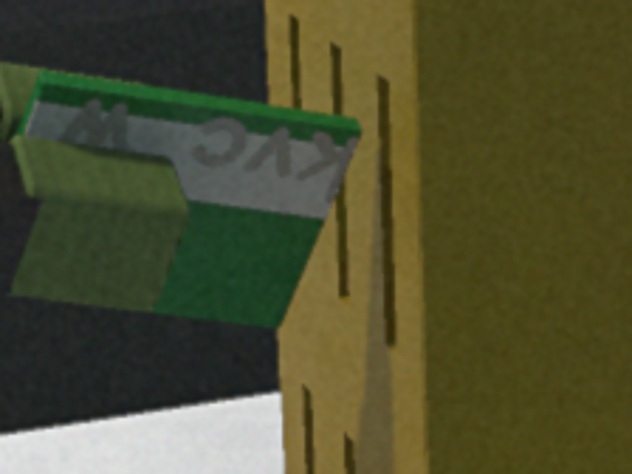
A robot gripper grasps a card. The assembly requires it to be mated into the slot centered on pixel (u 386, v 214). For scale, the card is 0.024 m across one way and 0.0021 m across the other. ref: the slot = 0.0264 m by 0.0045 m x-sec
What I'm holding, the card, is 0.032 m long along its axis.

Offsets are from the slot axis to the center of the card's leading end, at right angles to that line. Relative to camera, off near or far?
Far
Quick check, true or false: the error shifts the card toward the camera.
False
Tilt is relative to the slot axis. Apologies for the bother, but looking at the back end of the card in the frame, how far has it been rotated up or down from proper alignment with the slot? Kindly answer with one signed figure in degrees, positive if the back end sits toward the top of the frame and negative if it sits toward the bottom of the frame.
+12°
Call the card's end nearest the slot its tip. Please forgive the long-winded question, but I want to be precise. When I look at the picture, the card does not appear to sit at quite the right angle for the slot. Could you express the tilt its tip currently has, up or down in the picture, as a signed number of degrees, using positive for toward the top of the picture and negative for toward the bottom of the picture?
-12°
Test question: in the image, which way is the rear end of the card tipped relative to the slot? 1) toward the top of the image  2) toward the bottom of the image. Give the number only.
1
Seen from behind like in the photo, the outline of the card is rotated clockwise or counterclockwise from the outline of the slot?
clockwise
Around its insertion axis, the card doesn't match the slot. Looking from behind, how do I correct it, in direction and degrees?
Counter-clockwise by 24°
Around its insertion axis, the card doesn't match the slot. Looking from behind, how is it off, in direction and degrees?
Clockwise by 24°
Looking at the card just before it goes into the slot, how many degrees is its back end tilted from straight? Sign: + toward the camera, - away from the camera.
+11°
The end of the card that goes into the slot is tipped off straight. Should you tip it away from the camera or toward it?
toward
